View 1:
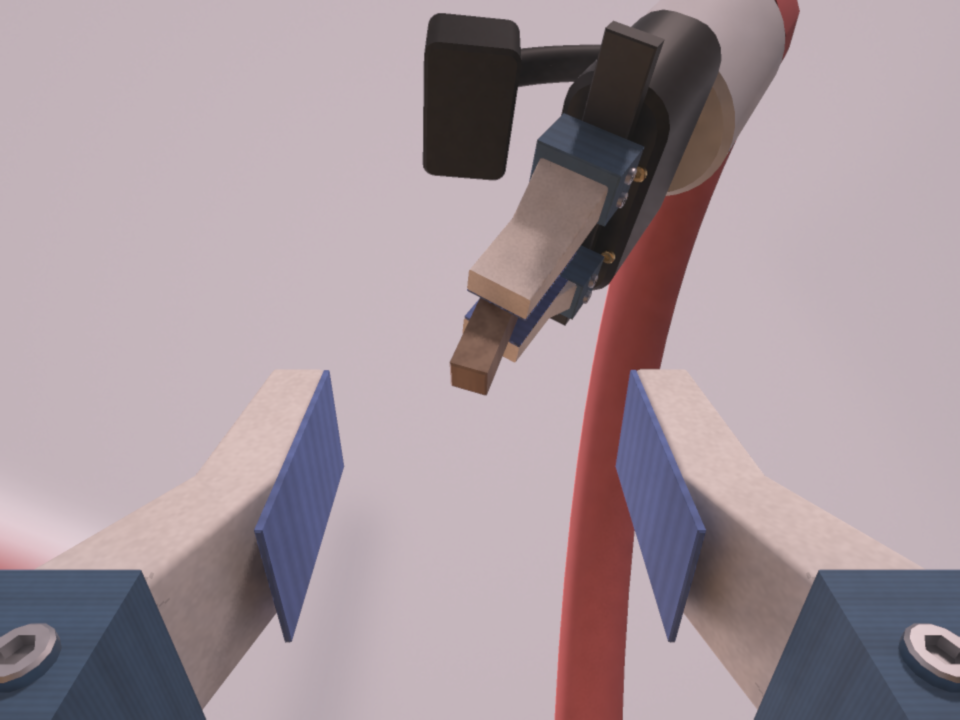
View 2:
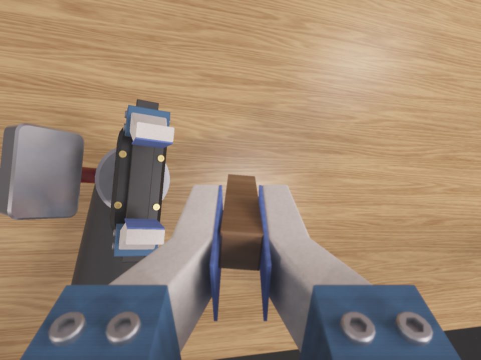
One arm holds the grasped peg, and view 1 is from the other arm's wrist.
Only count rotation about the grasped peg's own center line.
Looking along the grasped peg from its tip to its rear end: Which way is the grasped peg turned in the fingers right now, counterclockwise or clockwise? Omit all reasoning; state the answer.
Counterclockwise
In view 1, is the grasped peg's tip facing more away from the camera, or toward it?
Toward
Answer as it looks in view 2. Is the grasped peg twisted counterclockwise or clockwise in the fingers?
Clockwise
